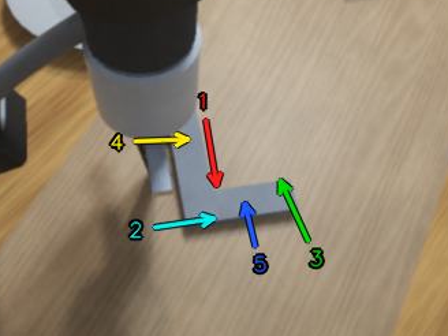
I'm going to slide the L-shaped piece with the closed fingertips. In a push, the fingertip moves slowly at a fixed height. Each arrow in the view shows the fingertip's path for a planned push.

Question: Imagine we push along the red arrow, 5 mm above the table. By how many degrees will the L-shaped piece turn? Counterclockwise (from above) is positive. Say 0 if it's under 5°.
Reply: 0
